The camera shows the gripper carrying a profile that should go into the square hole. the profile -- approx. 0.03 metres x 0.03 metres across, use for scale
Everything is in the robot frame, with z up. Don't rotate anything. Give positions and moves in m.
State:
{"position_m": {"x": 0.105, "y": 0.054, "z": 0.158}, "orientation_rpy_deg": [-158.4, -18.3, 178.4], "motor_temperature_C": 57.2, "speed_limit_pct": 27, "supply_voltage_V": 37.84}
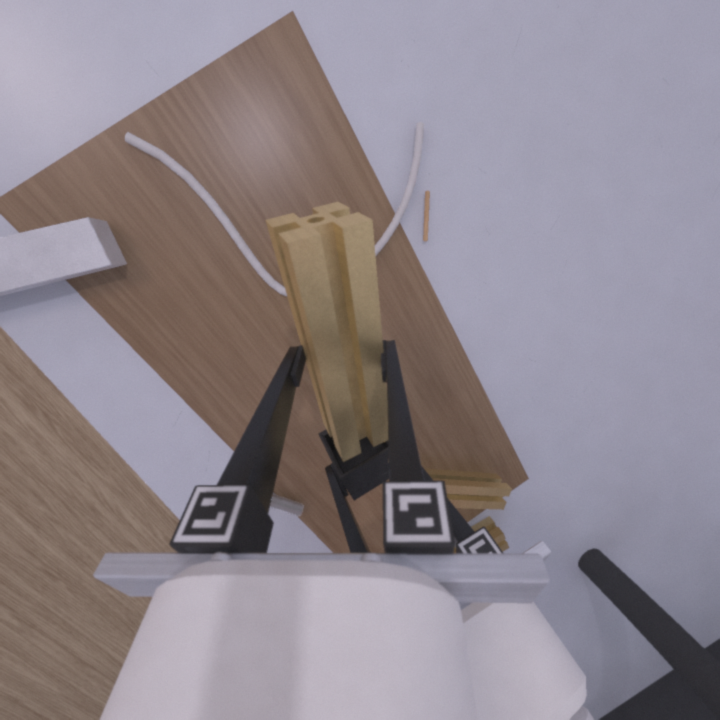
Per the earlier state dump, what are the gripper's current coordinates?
{"x": 0.105, "y": 0.054, "z": 0.158}
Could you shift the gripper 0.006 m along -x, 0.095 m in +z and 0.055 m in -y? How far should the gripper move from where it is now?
{"x": -0.006, "y": -0.055, "z": 0.095}
